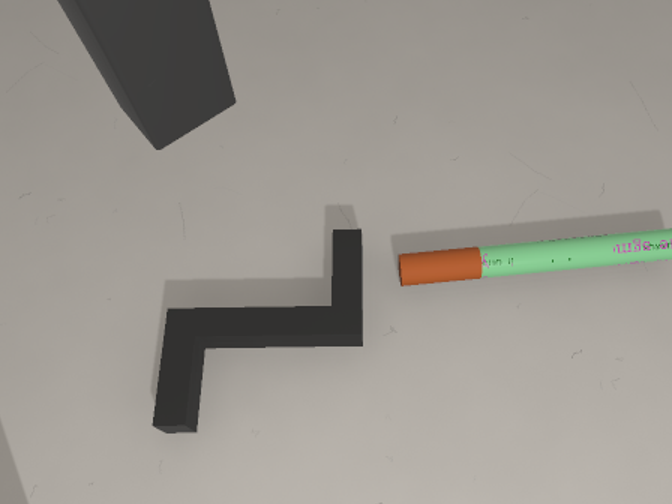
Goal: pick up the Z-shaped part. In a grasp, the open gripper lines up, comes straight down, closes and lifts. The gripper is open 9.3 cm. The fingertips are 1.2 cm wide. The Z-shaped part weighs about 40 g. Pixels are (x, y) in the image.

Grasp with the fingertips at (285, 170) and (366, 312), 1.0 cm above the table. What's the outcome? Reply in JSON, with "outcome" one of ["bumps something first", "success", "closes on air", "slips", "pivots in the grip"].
{"outcome": "bumps something first"}
